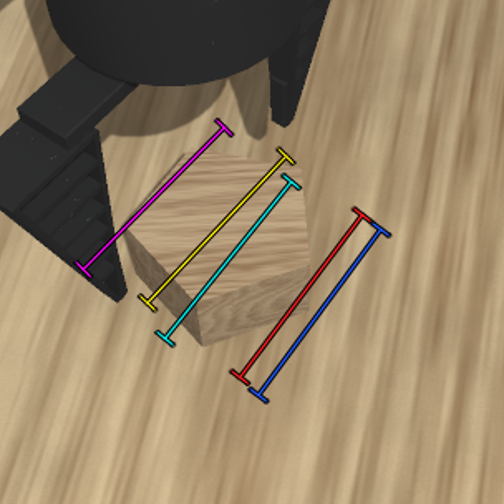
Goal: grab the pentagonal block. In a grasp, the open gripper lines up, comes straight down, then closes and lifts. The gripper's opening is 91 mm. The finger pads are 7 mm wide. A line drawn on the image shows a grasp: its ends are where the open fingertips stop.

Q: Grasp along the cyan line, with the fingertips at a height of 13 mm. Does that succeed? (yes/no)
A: yes
